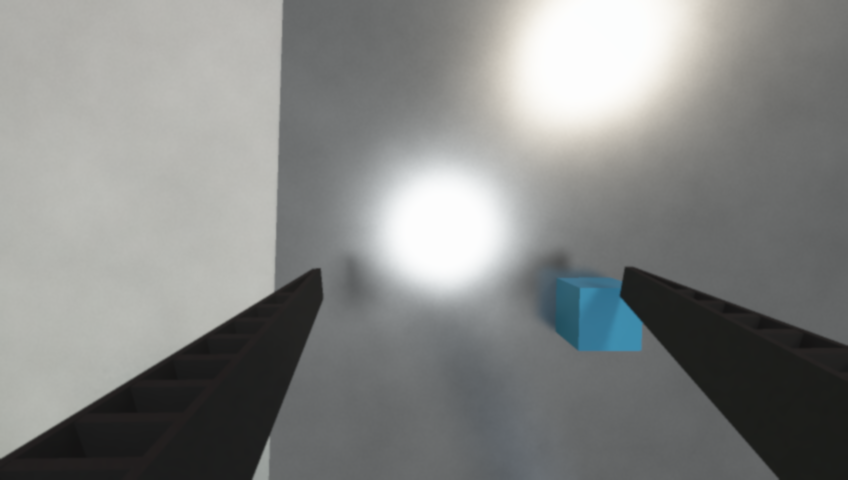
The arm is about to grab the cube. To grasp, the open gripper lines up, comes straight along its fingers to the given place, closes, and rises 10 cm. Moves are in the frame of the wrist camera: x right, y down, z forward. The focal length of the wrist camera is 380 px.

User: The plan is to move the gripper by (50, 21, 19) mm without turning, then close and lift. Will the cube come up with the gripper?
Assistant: Yes
